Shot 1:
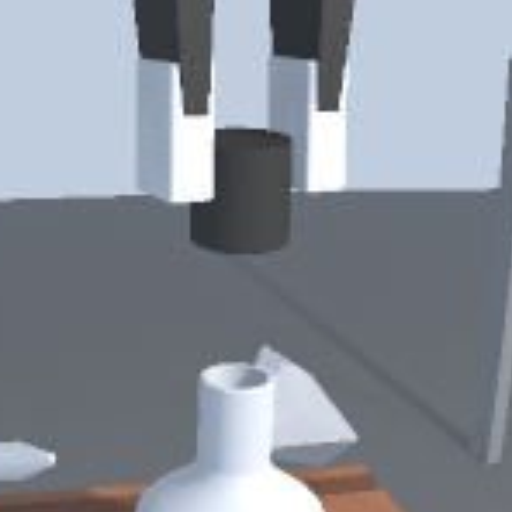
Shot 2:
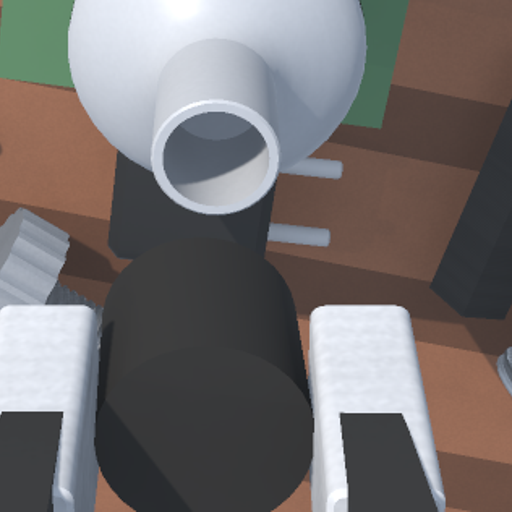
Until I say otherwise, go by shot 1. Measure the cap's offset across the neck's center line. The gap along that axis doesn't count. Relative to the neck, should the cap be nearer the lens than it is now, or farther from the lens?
Nearer
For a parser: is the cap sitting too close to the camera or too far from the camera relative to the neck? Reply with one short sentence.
It is too far from the camera.
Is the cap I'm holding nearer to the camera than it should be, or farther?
It's farther than it should be.
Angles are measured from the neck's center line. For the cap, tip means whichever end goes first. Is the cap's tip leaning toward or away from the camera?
It's leaning away from the camera.
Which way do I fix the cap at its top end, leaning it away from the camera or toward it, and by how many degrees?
Away from the camera, 3.3°
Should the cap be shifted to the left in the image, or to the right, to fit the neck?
It should be shifted to the right.
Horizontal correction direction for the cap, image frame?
right
